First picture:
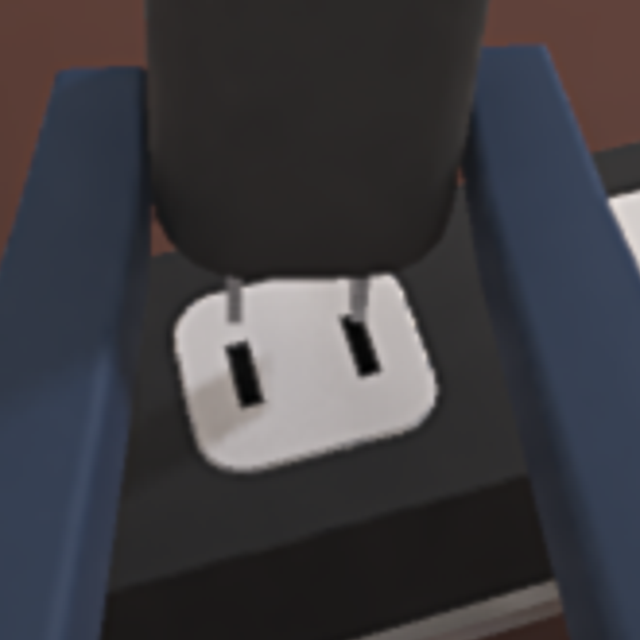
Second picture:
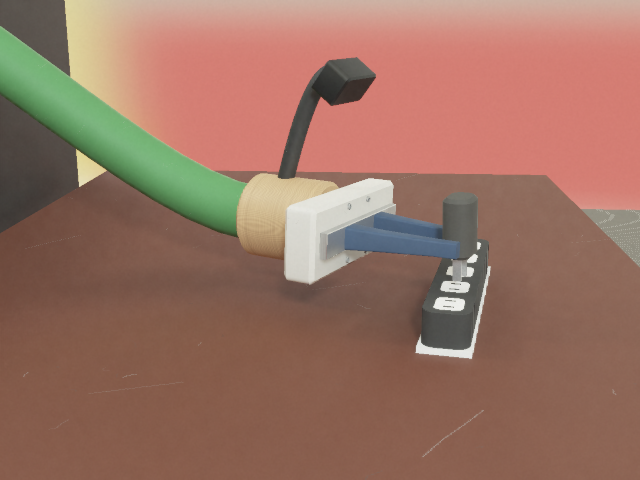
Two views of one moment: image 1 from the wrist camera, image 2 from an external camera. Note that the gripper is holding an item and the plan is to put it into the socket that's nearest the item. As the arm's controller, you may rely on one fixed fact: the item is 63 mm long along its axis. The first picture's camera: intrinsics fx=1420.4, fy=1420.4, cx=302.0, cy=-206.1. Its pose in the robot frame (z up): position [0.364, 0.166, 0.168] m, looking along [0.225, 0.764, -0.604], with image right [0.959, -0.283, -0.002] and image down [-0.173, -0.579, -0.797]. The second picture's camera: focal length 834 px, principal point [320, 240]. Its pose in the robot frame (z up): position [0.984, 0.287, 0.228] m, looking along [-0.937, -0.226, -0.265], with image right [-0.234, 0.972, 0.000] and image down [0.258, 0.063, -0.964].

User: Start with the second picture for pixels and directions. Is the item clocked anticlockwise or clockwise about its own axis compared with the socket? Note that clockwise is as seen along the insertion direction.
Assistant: Clockwise

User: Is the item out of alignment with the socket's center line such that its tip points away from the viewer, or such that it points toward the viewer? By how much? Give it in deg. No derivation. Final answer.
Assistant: Away, 2°

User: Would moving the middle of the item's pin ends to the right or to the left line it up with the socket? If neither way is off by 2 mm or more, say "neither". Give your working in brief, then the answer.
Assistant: Tip at [459, 278], socket at [455, 286]
Gap along the axis ≈ 6.5 mm
Pushed straight in, it lands at [459, 286]
Its miss has a component of 4.2 px to the right
Scale that way ≈ 1.36 px/mm
Offset = 4.2 / 1.36 = 3.1 mm
Final answer: Left

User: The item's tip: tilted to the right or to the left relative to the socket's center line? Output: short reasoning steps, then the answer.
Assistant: Tip at [459, 278]
50 mm back along its center line: [460, 213]
If it were straight, that would be at [462, 212]
The difference has a component of 2.4 px to the left
At about 1.4 px/mm, that's 2.4 / 1.4 = 1.7 mm
Its top leans asin(1.7 / 50) = 2° that way, so its tip points to the right
Final answer: Right

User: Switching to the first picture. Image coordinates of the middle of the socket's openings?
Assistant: [302, 358]

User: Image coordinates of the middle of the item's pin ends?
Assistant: [295, 297]

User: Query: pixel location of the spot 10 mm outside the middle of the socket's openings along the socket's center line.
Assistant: [302, 303]

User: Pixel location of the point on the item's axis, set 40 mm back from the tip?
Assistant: [311, 39]

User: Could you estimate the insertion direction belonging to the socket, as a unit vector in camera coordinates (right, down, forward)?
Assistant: [0.00, 0.80, 0.60]

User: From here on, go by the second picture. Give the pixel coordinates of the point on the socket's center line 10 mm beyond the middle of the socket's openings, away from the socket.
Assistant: [455, 273]

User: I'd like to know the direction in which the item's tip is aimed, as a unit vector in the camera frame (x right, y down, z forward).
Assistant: [0.04, 0.96, 0.29]

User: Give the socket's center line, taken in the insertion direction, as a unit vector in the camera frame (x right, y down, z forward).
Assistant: [0.00, 0.96, 0.27]

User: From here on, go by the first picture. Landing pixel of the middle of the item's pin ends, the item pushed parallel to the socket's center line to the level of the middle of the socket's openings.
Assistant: [295, 333]
